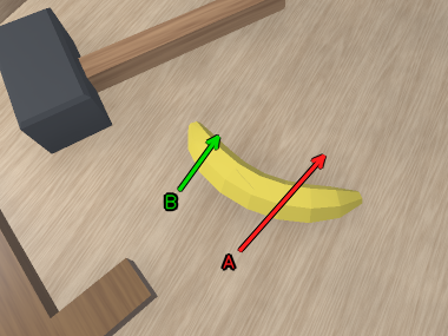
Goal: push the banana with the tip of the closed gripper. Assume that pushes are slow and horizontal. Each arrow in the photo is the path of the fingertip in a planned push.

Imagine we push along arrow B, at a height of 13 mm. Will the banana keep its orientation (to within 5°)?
No

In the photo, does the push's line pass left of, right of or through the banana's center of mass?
Left of it

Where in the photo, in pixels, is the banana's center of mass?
[260, 182]

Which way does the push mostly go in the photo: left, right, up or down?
up
